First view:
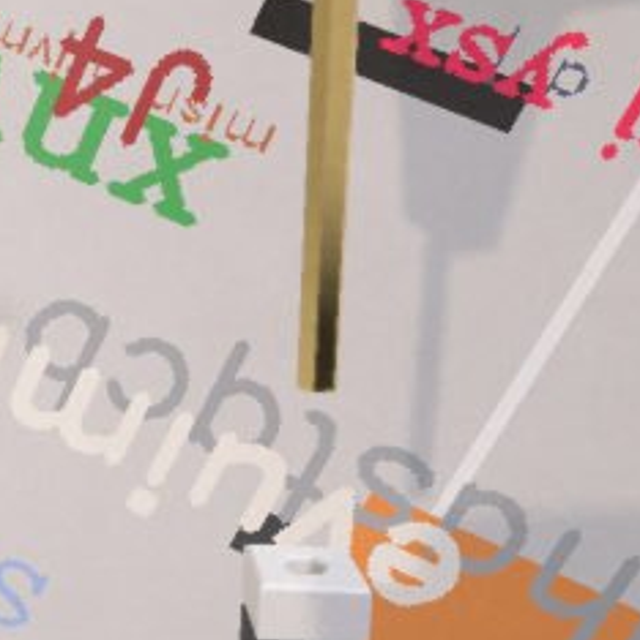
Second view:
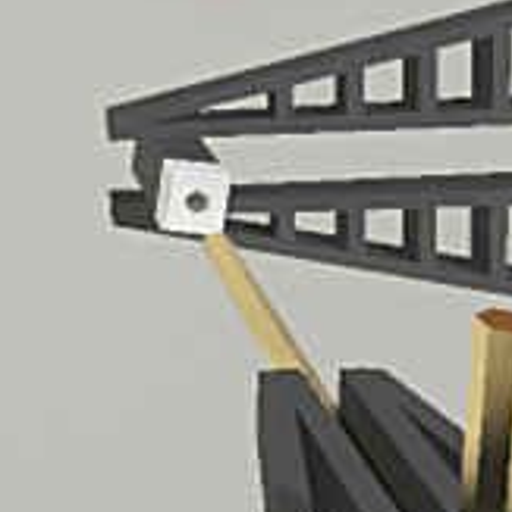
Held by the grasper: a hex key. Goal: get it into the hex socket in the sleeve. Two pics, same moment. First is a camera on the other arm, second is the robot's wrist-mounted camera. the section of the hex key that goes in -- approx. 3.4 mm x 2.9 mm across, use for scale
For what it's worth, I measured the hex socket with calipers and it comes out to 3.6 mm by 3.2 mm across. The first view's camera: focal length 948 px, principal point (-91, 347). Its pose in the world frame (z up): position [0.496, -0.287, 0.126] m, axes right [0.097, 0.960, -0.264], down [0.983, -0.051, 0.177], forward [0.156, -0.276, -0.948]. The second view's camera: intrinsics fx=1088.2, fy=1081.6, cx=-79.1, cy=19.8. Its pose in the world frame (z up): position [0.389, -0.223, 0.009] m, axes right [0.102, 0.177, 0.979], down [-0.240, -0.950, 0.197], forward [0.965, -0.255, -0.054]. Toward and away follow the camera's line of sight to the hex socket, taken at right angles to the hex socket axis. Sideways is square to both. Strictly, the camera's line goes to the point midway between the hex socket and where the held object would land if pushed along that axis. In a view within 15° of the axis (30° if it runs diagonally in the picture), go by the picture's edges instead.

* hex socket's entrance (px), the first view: (304, 564)
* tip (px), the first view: (317, 388)
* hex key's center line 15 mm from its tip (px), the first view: (325, 208)
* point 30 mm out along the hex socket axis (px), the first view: (326, 215)
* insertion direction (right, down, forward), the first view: [0.04, 0.97, 0.23]
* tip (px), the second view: (215, 243)
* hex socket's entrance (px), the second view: (196, 203)
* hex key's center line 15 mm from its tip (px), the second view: (248, 297)
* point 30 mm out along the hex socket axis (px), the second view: (255, 297)
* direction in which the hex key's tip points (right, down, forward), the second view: [0.03, -0.19, 0.98]
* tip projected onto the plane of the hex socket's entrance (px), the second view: (189, 200)
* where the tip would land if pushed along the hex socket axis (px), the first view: (306, 559)
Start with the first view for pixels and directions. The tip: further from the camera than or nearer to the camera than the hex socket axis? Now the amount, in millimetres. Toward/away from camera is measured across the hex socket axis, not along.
1 mm further
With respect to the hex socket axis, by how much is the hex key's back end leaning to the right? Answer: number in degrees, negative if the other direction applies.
-1
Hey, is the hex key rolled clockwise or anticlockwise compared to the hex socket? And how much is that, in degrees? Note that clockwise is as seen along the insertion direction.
Can't tell exactly from this view: somewhere between 3° clockwise and 26° anticlockwise. A closer look or another angle would help.
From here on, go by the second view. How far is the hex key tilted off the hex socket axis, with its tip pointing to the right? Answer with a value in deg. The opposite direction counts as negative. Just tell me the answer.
0
